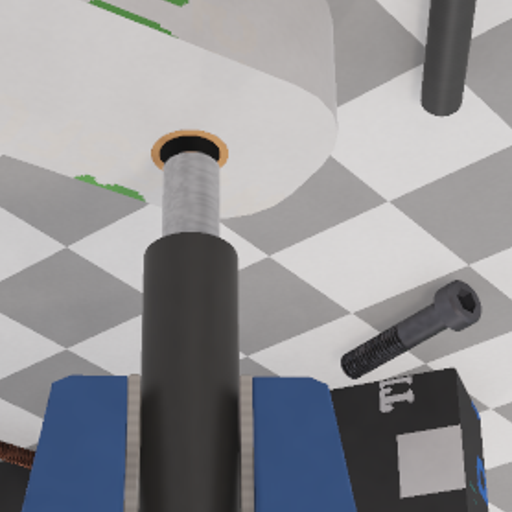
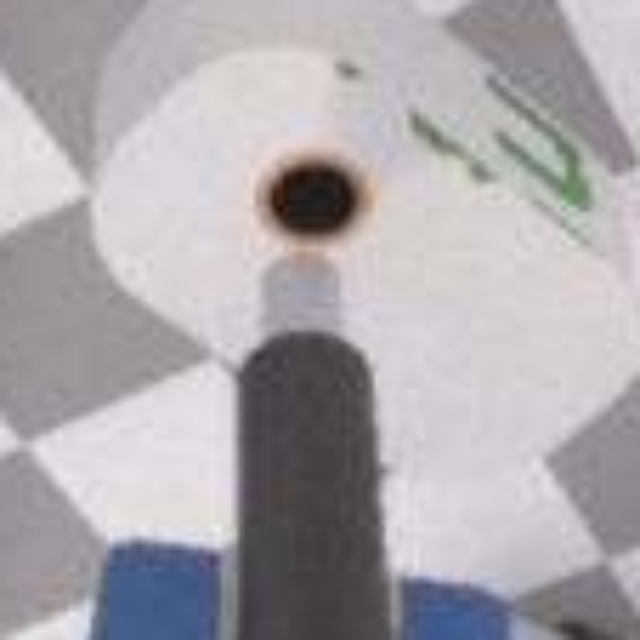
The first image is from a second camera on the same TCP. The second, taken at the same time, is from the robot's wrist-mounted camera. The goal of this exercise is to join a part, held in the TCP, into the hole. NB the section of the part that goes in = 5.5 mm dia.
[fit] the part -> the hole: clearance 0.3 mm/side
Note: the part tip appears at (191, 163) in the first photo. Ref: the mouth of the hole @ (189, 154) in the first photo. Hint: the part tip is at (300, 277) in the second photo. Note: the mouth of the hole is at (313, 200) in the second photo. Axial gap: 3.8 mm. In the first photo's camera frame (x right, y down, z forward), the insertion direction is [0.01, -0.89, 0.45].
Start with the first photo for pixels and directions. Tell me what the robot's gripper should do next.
Move the part 3.5 mm to the far side. Then push it straight in.
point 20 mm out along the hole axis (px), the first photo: (188, 326)
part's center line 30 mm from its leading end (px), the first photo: (189, 441)
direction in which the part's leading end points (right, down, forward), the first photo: [0.01, -0.89, 0.45]
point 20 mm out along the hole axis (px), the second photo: (322, 398)
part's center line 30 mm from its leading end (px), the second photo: (313, 602)
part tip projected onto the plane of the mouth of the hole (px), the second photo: (299, 242)
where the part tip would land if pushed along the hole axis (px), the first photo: (191, 131)
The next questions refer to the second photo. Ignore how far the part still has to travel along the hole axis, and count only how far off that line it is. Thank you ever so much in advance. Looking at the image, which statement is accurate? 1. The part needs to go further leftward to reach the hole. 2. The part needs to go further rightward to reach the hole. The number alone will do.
2
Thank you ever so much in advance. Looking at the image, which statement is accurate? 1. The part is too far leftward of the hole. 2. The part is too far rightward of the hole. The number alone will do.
1
